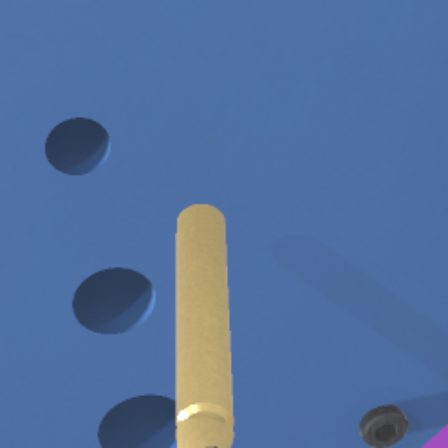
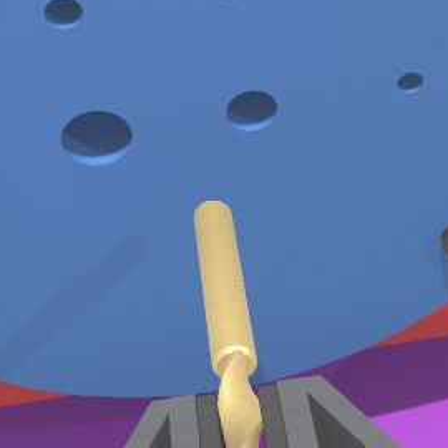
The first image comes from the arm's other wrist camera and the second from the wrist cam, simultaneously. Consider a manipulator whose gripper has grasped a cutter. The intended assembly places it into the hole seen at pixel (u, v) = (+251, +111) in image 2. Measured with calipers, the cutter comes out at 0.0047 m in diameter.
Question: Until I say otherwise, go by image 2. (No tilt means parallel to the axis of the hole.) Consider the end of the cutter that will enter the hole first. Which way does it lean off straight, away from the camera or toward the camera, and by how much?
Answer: Away from the camera, 10°
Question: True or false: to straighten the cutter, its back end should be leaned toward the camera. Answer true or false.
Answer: false
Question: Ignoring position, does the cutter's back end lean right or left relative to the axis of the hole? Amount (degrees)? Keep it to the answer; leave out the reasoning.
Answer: 0 degrees
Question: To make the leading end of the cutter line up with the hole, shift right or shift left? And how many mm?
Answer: right, 7 mm
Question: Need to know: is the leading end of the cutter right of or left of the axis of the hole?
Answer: left
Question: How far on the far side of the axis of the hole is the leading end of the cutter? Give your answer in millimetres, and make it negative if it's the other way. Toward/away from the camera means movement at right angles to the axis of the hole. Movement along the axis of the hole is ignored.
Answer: 10
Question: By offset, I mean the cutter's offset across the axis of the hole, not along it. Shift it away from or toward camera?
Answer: Toward
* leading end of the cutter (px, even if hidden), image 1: (200,221)
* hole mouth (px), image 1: (77,146)
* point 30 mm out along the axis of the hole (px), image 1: (124,345)
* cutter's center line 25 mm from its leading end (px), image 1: (204,401)
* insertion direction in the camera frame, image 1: [-0.18, -0.67, 0.72]
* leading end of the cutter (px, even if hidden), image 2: (212,214)
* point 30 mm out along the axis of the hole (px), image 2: (291,295)
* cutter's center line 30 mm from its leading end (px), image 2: (236,379)
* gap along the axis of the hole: 6 mm
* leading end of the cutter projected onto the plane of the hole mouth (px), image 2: (206,178)
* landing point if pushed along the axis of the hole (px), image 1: (188,184)
